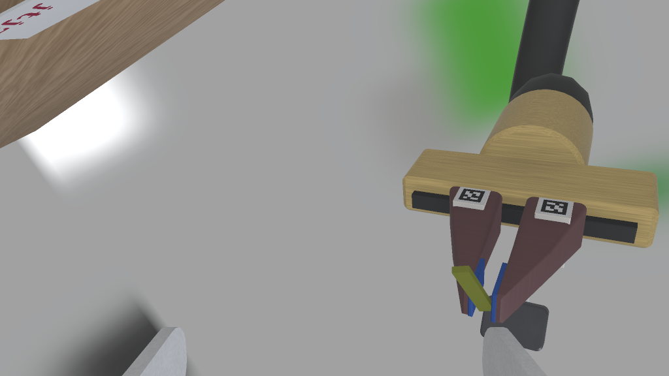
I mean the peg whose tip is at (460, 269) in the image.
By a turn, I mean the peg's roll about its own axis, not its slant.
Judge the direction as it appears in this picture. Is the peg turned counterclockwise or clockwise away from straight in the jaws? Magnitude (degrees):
counterclockwise, 13.0°
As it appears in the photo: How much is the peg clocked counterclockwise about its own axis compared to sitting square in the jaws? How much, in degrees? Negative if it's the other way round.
13.0
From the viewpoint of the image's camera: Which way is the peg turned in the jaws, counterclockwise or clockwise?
counterclockwise
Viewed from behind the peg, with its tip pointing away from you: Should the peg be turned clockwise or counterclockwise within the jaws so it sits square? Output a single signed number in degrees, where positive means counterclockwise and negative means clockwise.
13.0
